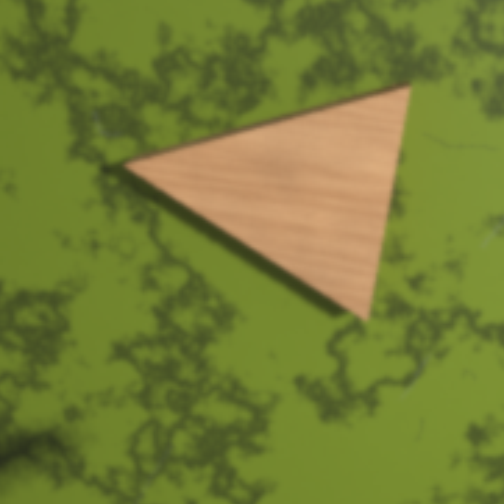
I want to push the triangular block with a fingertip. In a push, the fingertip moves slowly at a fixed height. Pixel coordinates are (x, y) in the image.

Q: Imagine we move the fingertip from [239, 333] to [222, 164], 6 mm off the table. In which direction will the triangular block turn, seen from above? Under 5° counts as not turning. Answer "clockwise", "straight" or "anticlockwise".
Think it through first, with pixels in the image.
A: In the image, it goes mostly up.
The center of mass is at [303, 190].
The push's line passes left of the center of mass.
Pushing up, left of the center of mass, turns it clockwise.
Answer: clockwise
